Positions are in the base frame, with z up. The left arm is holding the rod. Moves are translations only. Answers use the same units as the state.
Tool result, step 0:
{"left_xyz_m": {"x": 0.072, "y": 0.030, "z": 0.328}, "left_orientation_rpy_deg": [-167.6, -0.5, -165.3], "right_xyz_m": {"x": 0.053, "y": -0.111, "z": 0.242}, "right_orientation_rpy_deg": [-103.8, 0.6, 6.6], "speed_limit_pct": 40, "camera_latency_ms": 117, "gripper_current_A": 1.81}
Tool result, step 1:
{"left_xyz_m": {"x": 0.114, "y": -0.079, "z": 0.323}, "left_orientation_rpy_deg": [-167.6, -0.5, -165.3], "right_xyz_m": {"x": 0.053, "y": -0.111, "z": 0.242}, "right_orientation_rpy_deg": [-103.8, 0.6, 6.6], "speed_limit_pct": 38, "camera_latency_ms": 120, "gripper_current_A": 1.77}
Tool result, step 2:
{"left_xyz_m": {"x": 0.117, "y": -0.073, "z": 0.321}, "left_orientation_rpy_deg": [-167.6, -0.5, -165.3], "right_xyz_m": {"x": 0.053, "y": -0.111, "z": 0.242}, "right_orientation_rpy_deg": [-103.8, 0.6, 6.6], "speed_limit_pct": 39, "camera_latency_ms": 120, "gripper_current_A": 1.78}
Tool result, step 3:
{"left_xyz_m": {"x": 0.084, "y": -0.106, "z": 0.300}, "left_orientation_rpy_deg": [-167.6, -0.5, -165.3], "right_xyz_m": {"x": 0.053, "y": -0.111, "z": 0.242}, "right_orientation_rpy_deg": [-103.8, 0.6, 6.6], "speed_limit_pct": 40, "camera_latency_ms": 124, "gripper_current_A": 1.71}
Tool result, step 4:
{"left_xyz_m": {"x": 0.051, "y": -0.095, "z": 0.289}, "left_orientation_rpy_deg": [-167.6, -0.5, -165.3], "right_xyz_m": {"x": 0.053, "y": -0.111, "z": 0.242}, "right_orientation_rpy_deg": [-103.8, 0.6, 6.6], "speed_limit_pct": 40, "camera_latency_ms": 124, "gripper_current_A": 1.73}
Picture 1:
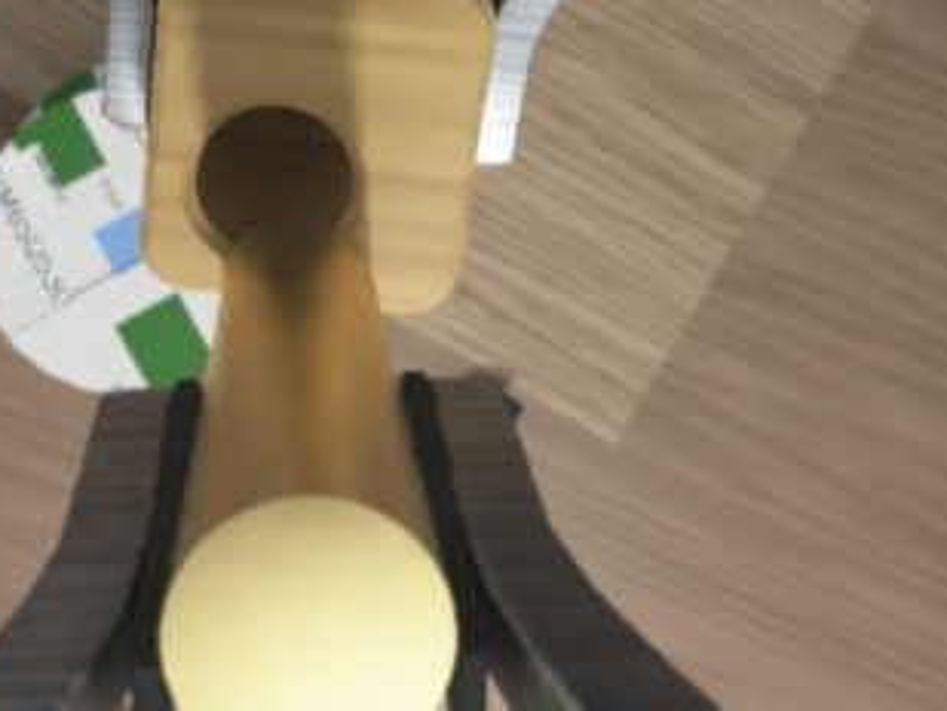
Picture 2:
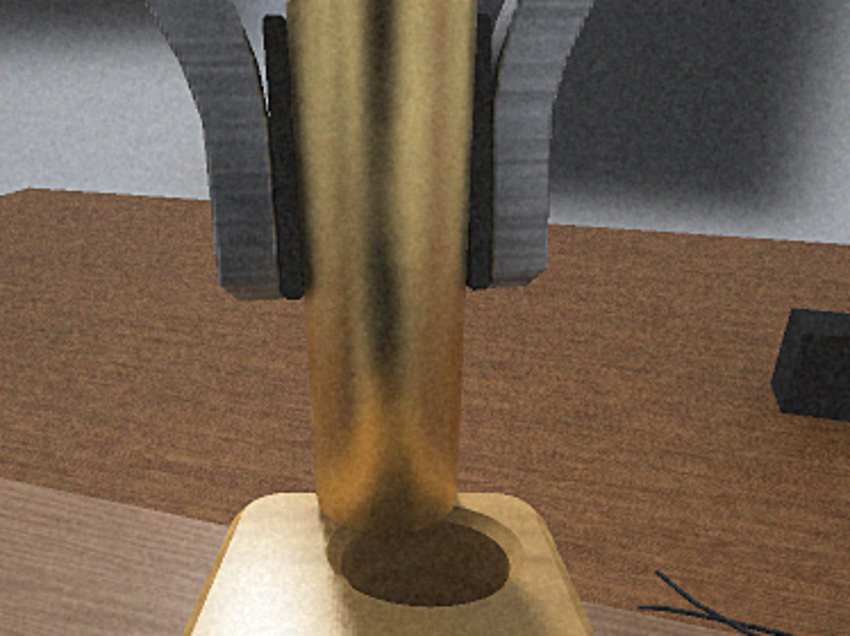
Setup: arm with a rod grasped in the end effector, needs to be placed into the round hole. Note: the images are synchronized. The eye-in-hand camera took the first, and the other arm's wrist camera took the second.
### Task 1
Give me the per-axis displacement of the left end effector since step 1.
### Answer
{"x": -0.063, "y": -0.016, "z": -0.034}

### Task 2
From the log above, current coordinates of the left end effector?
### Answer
{"x": 0.051, "y": -0.095, "z": 0.289}
